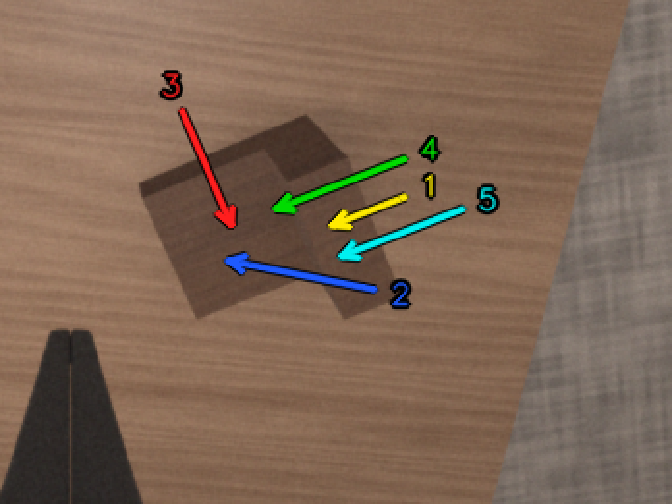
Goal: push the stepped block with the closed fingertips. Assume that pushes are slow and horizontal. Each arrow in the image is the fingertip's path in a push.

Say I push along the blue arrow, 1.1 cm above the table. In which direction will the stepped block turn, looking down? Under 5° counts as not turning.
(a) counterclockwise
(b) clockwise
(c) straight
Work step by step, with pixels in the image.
The push goes from (373, 289) to (228, 260).
In the image, it goes mostly left.
The center of mass is at (279, 218). Projected to the push's height, it's at (275, 211).
The push's line passes below the center of mass.
Pushing left, below the center of mass, turns it clockwise.
Answer: b
